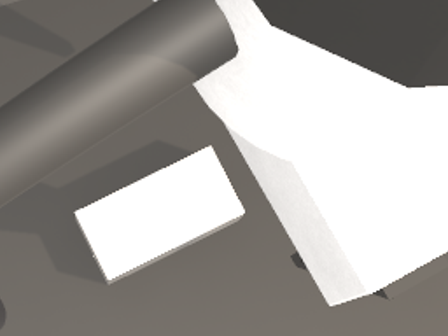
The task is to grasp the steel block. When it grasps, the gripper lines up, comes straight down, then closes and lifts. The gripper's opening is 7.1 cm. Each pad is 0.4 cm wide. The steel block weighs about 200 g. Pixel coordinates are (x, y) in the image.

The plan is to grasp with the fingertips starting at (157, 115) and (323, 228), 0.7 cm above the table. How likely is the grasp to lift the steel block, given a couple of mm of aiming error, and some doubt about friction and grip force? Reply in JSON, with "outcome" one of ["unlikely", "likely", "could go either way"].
{"outcome": "unlikely"}
